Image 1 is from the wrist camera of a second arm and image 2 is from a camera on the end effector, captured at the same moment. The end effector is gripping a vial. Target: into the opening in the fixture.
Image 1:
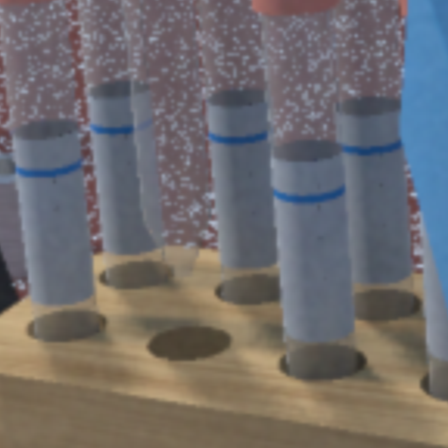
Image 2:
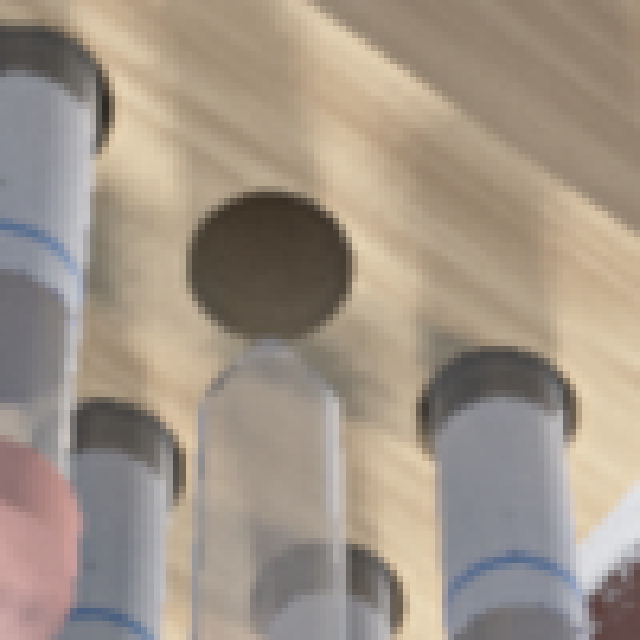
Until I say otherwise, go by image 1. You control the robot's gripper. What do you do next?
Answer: It's lined up and straight, so push it straight in.
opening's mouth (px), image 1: x=189, y=343
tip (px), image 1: x=182, y=274
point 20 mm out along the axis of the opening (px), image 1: x=175, y=190
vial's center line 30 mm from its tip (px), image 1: x=161, y=38
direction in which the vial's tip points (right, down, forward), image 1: [0.09, 0.96, 0.26]
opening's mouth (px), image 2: x=270, y=267
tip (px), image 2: x=269, y=353
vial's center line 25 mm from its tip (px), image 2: x=267, y=592
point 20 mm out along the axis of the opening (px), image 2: x=269, y=444
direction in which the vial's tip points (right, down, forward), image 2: [0.00, -0.70, 0.72]
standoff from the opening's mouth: 9 mm
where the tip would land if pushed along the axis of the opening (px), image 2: x=269, y=278
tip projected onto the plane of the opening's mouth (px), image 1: x=188, y=340
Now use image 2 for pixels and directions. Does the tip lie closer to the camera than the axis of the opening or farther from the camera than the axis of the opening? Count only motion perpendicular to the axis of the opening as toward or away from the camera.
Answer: farther
